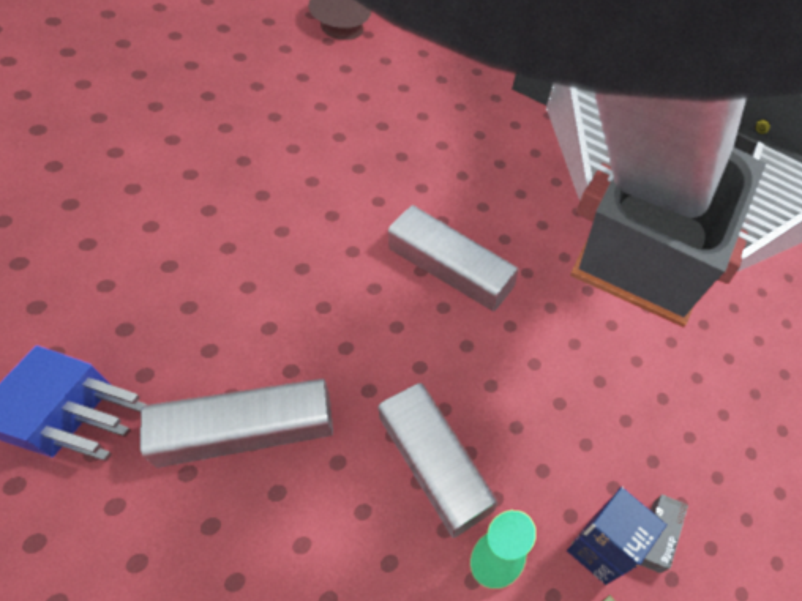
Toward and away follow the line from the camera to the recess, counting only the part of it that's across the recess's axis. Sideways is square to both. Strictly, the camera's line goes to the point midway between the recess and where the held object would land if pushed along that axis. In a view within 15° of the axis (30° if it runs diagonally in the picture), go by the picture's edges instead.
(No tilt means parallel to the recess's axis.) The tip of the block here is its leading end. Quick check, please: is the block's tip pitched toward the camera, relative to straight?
No

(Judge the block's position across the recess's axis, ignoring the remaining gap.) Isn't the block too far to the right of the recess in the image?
No

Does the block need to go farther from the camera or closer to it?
Closer to the camera, by 2.1 mm.

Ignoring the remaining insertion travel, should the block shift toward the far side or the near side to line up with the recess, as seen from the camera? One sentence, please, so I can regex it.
It should shift toward the near side.

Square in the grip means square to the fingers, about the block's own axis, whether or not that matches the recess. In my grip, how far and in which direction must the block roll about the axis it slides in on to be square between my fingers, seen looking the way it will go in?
23° counterclockwise

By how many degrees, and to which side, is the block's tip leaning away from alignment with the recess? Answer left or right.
8 degrees, right

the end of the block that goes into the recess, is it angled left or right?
right
